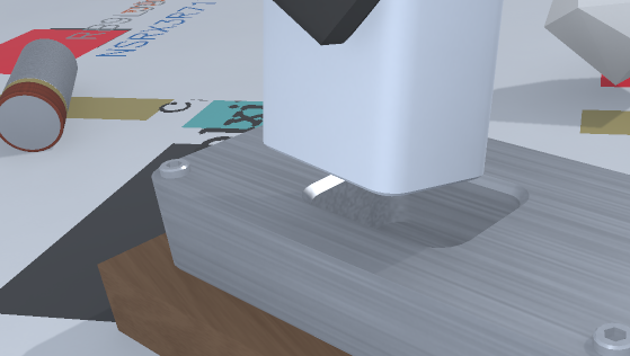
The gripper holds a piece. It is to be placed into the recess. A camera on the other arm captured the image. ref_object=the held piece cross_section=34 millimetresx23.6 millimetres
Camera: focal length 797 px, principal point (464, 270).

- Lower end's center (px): (371, 160)
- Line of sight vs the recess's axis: 64°
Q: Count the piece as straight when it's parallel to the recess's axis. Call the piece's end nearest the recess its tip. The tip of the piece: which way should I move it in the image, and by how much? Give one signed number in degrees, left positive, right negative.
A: -8°
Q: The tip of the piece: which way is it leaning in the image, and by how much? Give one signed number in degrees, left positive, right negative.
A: 8°
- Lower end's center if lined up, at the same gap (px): (409, 132)
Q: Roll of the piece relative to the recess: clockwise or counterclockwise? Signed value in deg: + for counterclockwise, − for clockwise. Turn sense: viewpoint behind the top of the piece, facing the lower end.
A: -5
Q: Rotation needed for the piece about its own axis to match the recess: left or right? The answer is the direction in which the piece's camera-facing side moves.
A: Right
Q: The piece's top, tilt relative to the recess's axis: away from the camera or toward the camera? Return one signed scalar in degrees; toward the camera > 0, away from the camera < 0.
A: -7
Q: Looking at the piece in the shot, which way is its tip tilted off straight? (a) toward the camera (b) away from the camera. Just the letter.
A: a
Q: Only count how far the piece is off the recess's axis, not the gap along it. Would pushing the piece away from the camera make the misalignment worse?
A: No
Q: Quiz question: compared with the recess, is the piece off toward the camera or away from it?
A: Toward it
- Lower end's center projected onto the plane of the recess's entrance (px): (378, 224)
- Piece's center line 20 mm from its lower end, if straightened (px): (359, 41)
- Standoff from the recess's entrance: 12.4 mm
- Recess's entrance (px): (414, 193)
